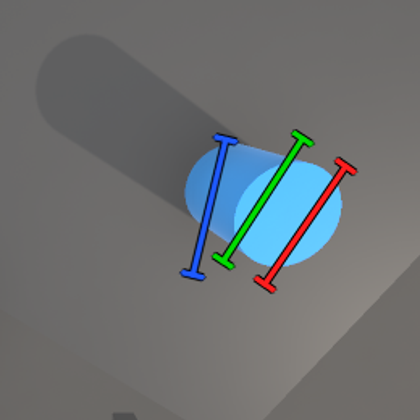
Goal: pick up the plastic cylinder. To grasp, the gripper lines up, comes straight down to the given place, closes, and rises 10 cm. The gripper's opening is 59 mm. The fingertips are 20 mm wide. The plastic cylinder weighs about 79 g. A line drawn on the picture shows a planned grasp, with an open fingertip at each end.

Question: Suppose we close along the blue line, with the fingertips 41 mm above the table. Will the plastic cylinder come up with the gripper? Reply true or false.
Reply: false
